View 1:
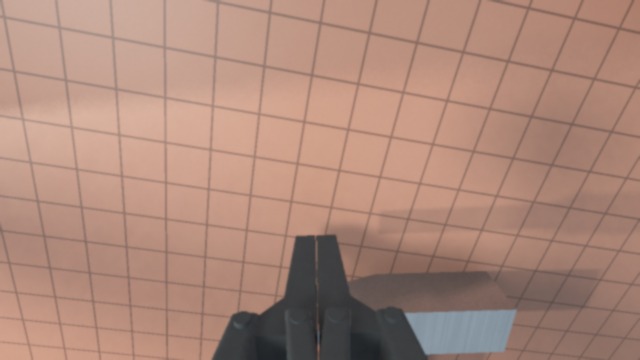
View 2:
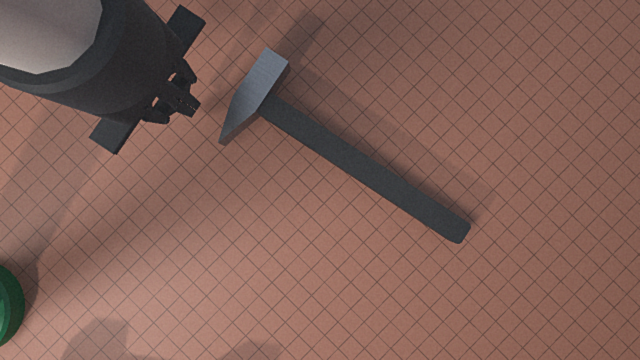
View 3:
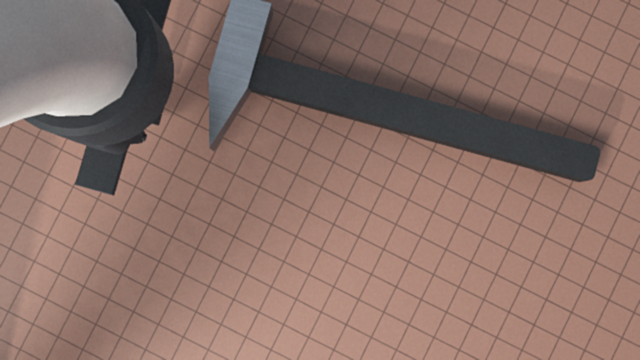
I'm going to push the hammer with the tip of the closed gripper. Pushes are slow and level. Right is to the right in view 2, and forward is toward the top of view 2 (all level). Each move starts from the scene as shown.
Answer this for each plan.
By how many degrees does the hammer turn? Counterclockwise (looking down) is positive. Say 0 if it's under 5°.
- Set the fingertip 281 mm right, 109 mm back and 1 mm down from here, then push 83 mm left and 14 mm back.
-14
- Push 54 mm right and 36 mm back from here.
30
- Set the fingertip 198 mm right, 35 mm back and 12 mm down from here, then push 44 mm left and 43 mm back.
-19
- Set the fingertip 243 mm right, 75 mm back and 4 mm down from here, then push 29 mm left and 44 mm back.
-13
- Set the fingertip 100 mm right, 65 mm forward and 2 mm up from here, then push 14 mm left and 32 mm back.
0
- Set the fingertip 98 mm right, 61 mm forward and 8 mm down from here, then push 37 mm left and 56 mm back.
14
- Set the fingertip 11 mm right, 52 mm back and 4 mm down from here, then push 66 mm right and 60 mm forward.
0
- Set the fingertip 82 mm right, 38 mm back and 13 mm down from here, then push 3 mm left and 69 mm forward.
35
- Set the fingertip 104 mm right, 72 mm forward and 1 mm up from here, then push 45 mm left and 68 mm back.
16
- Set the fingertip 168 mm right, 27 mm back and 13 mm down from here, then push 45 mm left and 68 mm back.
-35
